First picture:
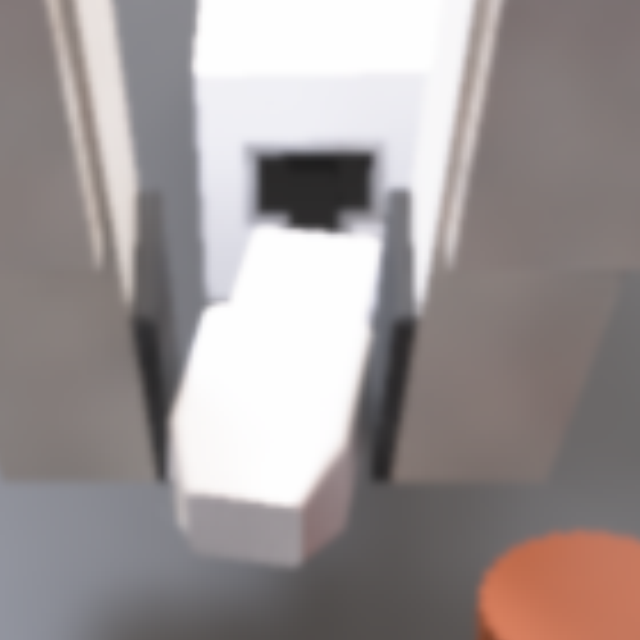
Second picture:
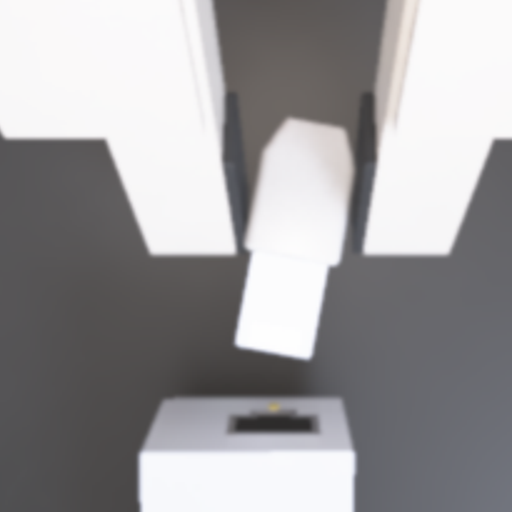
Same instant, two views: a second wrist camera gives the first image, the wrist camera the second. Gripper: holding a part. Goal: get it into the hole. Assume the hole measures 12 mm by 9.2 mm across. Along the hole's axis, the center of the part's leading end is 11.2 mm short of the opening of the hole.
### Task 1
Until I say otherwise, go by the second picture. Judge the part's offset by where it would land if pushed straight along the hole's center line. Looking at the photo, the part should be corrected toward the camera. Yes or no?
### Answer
Yes

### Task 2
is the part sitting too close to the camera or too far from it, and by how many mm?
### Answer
too far from the camera, 3 mm

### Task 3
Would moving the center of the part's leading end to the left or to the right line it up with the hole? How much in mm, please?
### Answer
0 mm

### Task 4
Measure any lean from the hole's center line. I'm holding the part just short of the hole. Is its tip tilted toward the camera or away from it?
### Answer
Toward the camera.

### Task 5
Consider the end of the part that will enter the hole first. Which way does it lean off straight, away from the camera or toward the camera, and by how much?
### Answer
Toward the camera, 9°

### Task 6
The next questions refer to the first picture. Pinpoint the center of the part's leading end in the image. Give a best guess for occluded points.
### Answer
(317, 261)

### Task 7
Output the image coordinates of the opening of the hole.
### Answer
(314, 182)

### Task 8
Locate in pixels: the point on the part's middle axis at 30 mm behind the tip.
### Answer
(258, 475)

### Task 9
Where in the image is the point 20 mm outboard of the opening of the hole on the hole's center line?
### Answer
(319, 277)

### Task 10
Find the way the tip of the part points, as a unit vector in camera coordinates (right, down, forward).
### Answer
[0.18, -0.67, 0.72]

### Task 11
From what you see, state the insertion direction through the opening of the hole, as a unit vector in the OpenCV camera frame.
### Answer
[0.00, -0.55, 0.83]

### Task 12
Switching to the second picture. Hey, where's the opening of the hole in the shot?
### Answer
(273, 424)

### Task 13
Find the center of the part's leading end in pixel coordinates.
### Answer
(273, 349)

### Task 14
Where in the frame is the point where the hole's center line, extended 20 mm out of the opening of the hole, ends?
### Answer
(273, 298)

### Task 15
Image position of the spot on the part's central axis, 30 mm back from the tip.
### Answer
(307, 165)

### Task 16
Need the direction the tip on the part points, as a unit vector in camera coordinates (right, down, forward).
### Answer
[-0.18, 0.98, -0.06]

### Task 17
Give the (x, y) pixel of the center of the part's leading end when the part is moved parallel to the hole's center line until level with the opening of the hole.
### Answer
(273, 418)

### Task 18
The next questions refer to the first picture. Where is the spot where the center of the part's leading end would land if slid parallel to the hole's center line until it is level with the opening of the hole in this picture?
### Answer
(315, 210)

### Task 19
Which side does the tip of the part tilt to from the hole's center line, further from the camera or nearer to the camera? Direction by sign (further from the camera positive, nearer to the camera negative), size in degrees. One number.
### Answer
-8
